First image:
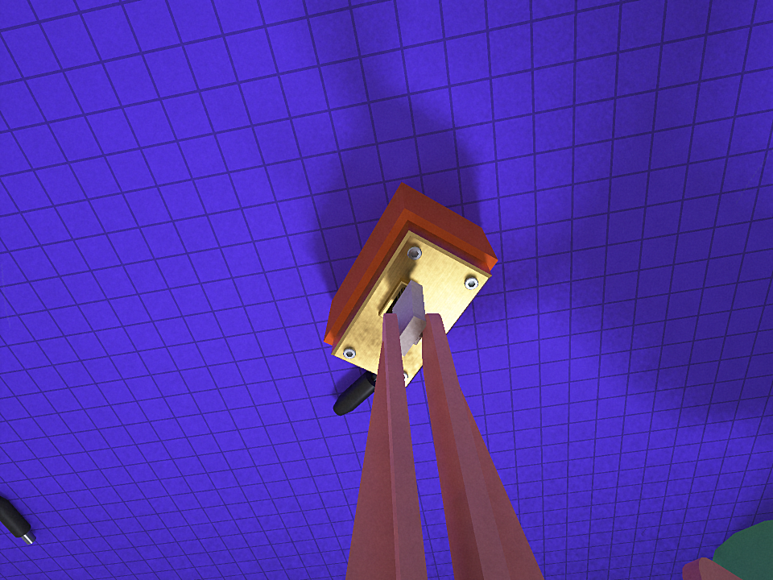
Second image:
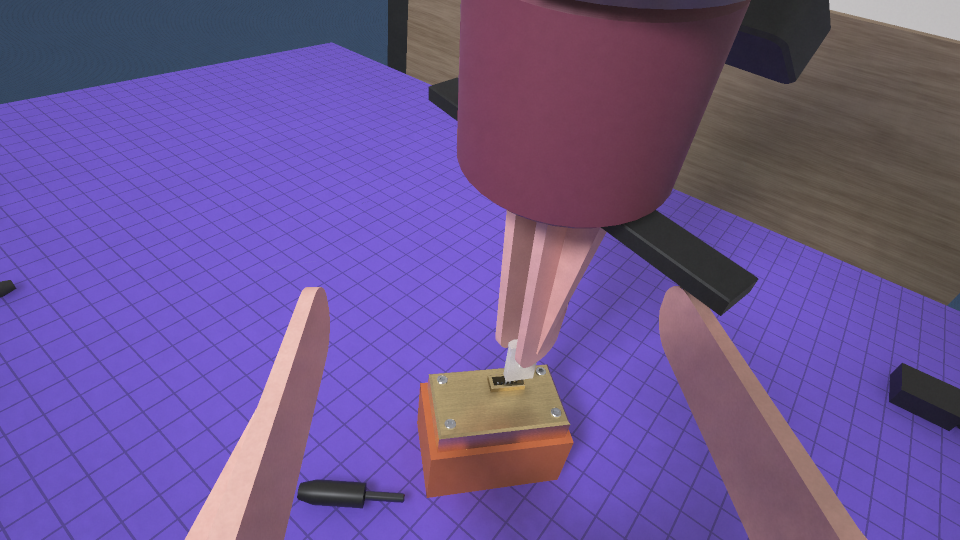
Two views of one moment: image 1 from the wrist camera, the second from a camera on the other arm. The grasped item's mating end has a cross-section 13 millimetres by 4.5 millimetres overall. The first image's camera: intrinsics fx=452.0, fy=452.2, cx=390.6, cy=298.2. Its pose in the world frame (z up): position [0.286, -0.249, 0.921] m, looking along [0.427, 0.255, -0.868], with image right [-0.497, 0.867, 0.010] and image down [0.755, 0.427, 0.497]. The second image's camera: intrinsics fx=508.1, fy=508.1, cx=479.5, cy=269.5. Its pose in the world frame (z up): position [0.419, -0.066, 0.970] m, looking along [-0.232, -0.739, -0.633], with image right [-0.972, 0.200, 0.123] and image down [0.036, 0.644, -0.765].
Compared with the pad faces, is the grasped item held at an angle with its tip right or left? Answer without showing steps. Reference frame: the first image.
Right
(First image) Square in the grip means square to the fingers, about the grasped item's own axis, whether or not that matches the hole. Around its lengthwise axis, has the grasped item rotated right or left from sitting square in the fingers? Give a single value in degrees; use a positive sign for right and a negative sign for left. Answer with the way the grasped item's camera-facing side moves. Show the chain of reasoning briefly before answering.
Across its tip, its midline runs from [401, 293] to [412, 299]
Square in the fingers, that would run from [400, 296] to [413, 296]
So it's rolled about 26° right
Answer: +26
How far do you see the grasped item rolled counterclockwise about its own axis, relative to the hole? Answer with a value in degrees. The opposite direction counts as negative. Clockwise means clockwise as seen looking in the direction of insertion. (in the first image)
+1
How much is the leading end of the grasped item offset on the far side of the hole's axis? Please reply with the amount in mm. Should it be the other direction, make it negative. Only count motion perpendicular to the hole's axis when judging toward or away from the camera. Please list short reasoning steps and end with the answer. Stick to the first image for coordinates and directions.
The first image: tip at [407, 296], hole at [399, 303]
The second image: tip at [518, 376], hole at [506, 380]
Let g be the gap along the axis, d the offset away from the first image's camera, and s the offset to the right in the first image
s ≈ 3.0 mm
In the first image it looks -2.4 mm out along the axis: 0.51 g + 0.86 d - 0.02 s = -2.4
In the second image it looks 2.9 mm out along the axis: 0.63 g - 0.66 d - 0.4 s = 2.9
Solving: g = 2.3 mm, d = -4.1 mm
Answer: -4.1
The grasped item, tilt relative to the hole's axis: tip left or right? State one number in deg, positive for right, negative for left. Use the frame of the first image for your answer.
+1
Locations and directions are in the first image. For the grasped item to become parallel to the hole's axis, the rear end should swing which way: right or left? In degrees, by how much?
1° right
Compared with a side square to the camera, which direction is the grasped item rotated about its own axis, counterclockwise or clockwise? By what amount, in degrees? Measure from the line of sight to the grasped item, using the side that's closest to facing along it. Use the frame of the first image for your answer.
32° clockwise
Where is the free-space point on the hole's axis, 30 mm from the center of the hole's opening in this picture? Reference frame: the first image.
[401, 355]
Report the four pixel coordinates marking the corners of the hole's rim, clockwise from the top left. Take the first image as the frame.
[402, 286], [414, 292], [395, 320], [383, 315]
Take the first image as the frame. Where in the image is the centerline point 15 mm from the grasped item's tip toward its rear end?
[408, 321]
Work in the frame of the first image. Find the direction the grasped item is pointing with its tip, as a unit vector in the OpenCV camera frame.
[0.01, -0.52, 0.85]
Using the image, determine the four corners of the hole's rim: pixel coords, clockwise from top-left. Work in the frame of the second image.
[491, 377], [519, 374], [521, 382], [493, 385]
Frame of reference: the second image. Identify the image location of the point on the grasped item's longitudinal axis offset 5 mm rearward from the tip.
[519, 369]
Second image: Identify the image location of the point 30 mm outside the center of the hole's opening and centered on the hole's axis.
[517, 335]
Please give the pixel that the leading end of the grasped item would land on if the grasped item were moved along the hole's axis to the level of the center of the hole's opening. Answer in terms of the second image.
[517, 379]
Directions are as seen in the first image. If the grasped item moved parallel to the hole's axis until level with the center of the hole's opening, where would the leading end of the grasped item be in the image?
[406, 293]
